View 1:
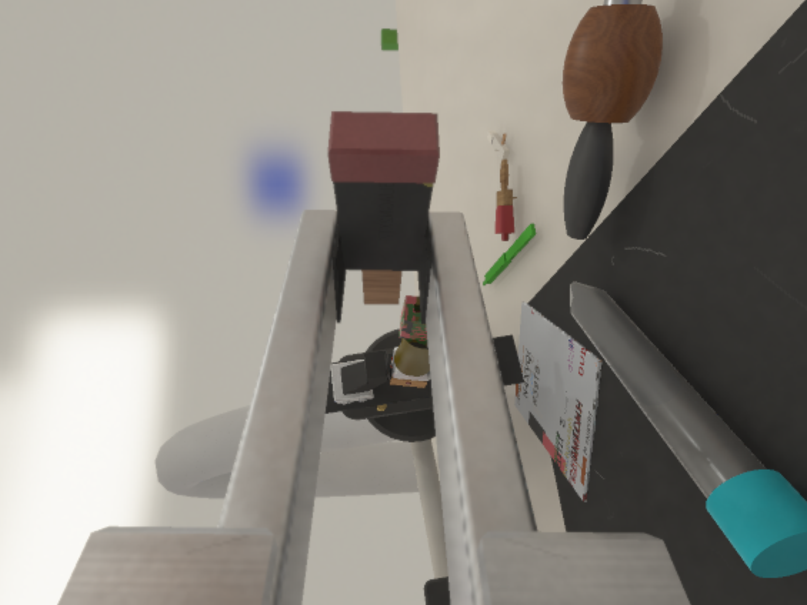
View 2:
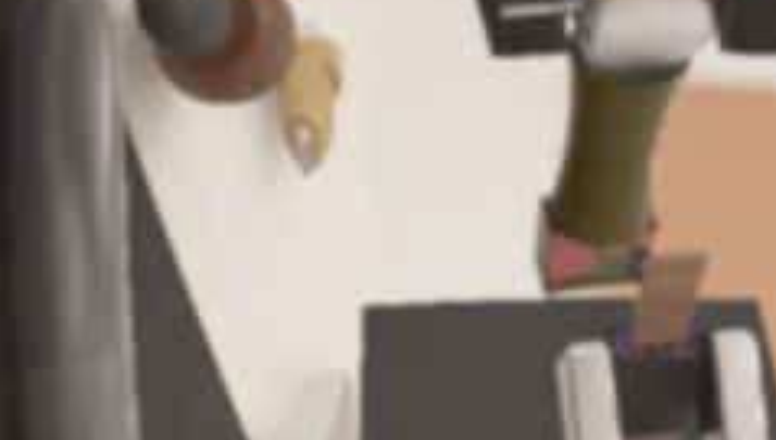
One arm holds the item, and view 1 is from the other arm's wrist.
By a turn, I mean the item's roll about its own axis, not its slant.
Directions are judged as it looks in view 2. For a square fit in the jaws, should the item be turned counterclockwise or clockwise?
Clockwise

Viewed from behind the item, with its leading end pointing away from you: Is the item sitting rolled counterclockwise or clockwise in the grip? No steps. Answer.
Counterclockwise
